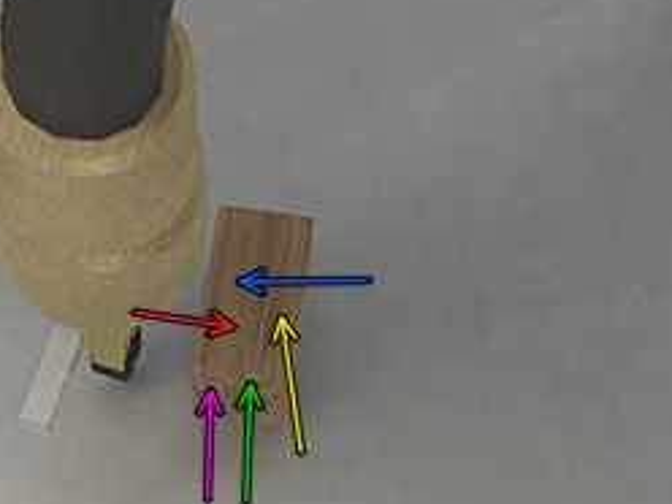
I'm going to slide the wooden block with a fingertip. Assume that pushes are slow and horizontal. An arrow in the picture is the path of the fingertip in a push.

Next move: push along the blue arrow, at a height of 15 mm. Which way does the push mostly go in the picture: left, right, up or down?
left

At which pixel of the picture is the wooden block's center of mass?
(252, 316)

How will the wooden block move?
It slides, and turns counterclockwise by about 40° (seen from above).
